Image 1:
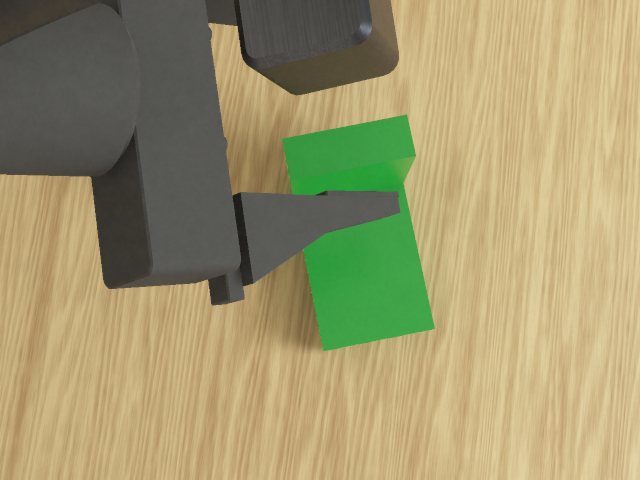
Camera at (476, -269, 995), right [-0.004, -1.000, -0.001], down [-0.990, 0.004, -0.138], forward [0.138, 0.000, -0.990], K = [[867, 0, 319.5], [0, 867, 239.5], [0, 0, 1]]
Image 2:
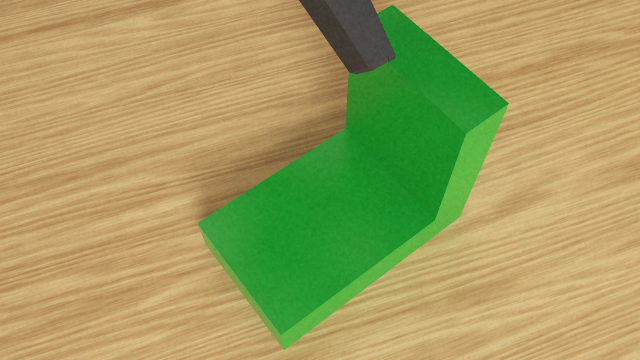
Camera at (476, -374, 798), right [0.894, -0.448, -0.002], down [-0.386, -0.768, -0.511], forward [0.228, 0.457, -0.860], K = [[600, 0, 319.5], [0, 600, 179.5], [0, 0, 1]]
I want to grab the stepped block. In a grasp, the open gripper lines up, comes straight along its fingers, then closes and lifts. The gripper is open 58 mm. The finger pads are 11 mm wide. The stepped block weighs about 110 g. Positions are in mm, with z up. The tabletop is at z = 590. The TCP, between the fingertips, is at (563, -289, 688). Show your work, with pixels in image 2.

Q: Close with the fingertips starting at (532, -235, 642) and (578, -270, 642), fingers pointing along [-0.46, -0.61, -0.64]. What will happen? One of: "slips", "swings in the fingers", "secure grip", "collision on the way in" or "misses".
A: Open fingertips: (284, 41) and (450, 64)
Their height above the table: 52 mm
Way in: clear.
The fingers overlap it by 9 mm from their tips.
They meet a corner or a slope.
That's too steep for friction to hold.
Answer: slips
